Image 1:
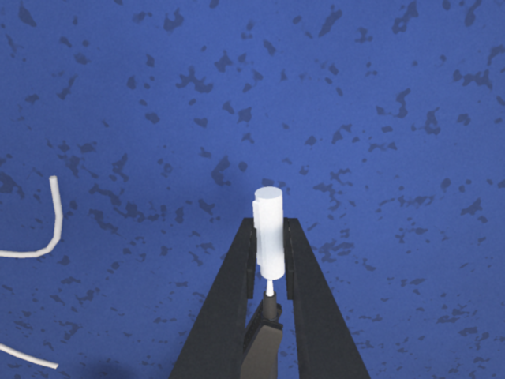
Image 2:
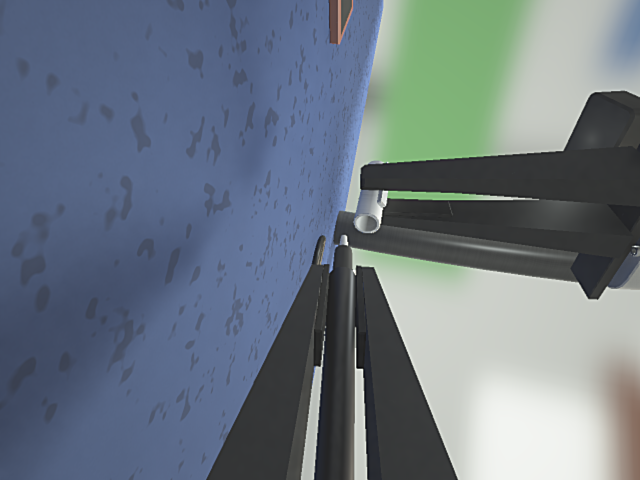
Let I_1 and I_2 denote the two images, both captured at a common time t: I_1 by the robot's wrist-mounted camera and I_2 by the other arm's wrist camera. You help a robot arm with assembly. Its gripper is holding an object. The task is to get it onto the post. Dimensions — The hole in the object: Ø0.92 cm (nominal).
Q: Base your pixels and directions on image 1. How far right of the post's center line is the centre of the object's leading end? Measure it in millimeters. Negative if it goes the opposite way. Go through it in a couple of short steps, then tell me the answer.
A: Leading end at (272, 271), post at (269, 279)
Gap along the axis ≈ 11.3 mm
Pushed straight on, it lands at (272, 291)
Its miss has a component of 2.6 px right
Scale that way ≈ 1.95 px/mm
Offset = 2.6 / 1.95 = 1.3 mm
Final answer: 1.3

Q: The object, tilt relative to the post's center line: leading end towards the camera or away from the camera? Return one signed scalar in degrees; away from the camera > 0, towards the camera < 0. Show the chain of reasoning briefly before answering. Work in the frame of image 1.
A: Leading end at (272, 271)
30 mm back along its center line: (269, 218)
If it were straight, that would be at (273, 214)
The difference has a component of 3.7 px towards the camera
At about 0.9 px/mm, that's 3.7 / 0.9 = 4.1 mm
Its tail end leans asin(4.1 / 30) = 8° that way, so its leading end points away from the camera
Final answer: 8

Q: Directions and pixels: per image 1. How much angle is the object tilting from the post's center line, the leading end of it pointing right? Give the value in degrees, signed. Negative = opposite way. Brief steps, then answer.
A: Leading end at (272, 271)
30 mm back along its center line: (269, 218)
If it were straight, that would be at (273, 214)
The difference has a component of 3.1 px left
At about 2.22 px/mm, that's 3.1 / 2.22 = 1.4 mm
Its tail end leans asin(1.4 / 30) = 3° that way, so its leading end points right
Final answer: 3

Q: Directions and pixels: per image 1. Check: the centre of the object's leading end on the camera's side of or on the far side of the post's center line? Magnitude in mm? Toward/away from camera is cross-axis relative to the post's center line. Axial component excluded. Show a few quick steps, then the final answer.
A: Image 1: leading end at (272, 271), post at (269, 279)
Image 2: leading end at (366, 223), post at (343, 237)
Let g be the gap along the axis, d the offset away from image 1's camera, and s the offset to the right in image 1
s ≈ 1.3 mm
In image 1 it looks 3.7 mm out along the axis: 0.82 g + 0.57 d = 3.7
In image 2 it looks 9.8 mm across the axis (right is positive): -1.0 d = 9.8
Solving: g = 11.3 mm, d = -9.8 mm
Final answer: 9.8 mm to the camera's side
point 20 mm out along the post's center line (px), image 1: (270, 245)
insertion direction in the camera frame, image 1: [0.01, 0.95, 0.30]
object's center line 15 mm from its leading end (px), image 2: (370, 202)
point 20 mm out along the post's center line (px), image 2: (345, 208)
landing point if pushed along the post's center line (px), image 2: (367, 240)
